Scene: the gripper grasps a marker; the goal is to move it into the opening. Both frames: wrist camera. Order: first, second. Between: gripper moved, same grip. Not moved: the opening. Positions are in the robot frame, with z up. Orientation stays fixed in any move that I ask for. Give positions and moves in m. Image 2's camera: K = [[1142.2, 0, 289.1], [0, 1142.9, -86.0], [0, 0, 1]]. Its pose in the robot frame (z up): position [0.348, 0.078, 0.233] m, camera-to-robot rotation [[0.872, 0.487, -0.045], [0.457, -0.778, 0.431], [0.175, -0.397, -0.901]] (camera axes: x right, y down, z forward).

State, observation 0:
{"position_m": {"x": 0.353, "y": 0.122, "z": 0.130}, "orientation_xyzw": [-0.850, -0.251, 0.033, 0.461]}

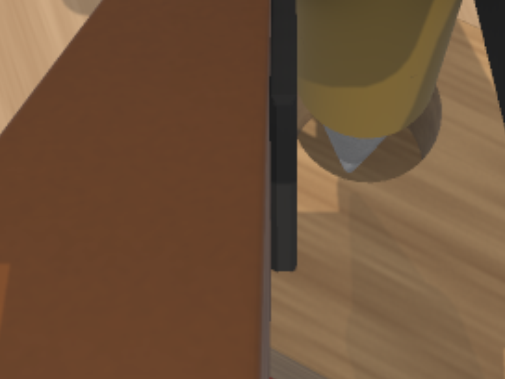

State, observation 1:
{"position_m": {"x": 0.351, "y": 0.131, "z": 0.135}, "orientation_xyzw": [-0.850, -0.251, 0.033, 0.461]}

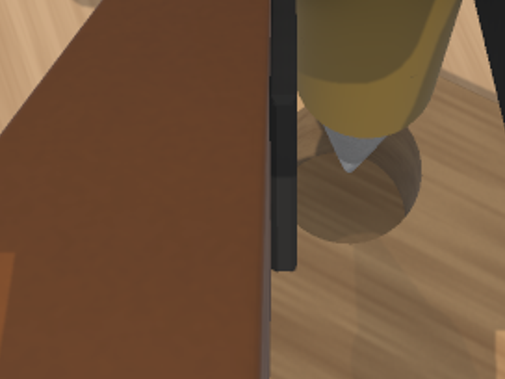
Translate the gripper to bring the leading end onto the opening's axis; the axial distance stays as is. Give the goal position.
{"x": 0.350, "y": 0.134, "z": 0.135}

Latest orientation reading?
[-0.850, -0.251, 0.033, 0.461]

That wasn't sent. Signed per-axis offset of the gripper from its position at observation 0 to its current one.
{"x": -0.002, "y": 0.009, "z": 0.005}

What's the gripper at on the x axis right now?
0.351
